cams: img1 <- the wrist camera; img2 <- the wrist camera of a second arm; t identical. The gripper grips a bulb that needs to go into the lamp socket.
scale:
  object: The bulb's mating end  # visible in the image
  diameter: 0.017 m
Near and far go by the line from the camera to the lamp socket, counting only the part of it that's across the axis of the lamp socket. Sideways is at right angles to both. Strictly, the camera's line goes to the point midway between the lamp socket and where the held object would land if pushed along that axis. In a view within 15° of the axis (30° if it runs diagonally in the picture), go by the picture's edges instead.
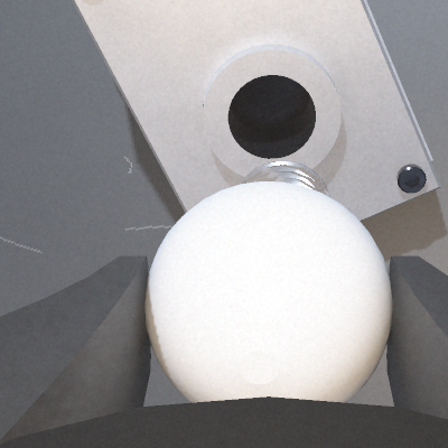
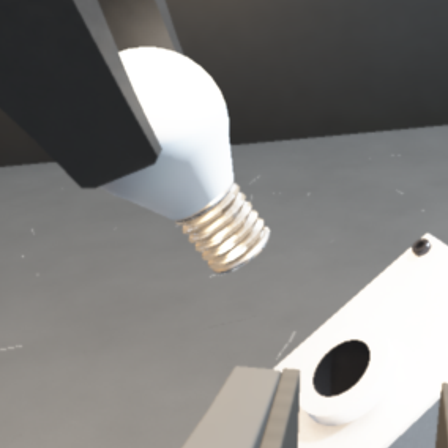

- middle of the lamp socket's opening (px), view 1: (272, 117)
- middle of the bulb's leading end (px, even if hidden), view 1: (284, 204)
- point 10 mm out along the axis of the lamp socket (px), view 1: (274, 133)
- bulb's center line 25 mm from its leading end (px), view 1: (274, 265)
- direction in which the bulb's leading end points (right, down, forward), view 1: [0.07, -0.39, 0.92]
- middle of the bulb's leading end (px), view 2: (242, 251)
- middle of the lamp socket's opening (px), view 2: (341, 367)
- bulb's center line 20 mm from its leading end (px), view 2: (195, 187)
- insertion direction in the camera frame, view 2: [0.52, 0.75, 0.40]
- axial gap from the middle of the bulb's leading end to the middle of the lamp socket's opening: 45.7 mm
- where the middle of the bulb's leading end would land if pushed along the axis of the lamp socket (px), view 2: (340, 367)
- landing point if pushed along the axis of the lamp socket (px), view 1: (272, 119)

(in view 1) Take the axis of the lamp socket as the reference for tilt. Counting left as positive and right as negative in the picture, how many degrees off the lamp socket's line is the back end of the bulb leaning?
6°

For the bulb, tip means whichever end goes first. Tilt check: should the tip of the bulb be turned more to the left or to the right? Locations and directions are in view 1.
left

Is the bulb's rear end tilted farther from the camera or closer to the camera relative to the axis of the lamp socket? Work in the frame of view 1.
closer

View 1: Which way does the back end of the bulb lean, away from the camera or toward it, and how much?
Toward the camera, 2 degrees.
